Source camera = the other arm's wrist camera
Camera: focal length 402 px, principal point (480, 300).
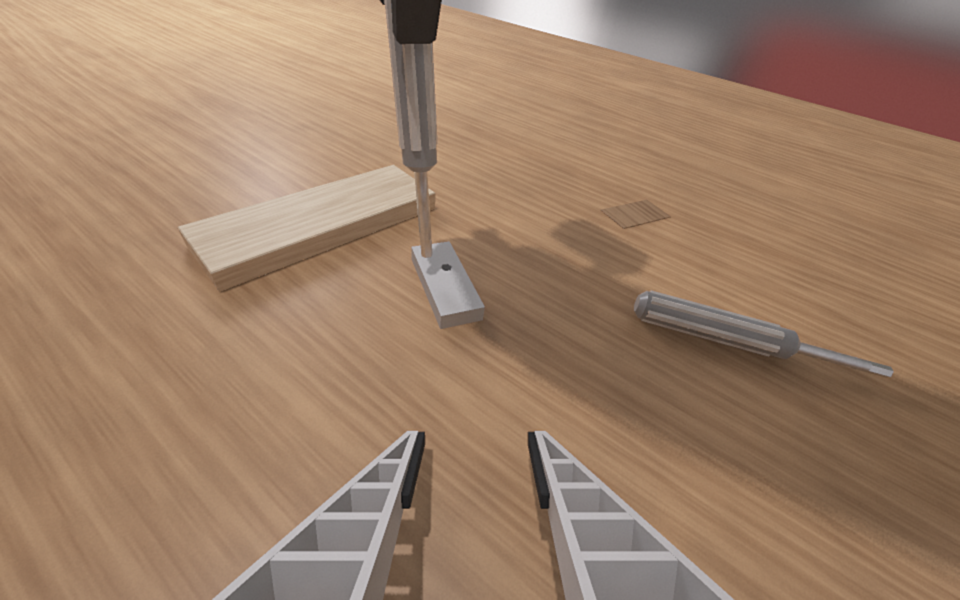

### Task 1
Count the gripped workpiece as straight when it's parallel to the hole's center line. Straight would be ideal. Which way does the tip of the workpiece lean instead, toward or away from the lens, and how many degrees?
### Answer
Toward the lens, 9.0°
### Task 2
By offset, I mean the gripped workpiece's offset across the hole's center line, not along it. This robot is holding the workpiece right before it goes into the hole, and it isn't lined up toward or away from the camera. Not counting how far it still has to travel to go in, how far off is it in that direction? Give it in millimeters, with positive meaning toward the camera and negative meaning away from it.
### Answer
+5.1 mm
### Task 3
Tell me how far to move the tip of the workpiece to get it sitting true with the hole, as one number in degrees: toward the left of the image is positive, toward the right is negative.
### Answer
5.0°
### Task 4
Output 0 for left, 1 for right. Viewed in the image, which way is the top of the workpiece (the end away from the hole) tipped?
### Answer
0
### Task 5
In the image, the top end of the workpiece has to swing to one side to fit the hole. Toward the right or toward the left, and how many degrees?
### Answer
Toward the right, 5.0°
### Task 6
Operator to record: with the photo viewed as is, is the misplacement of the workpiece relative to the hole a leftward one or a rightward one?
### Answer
Leftward
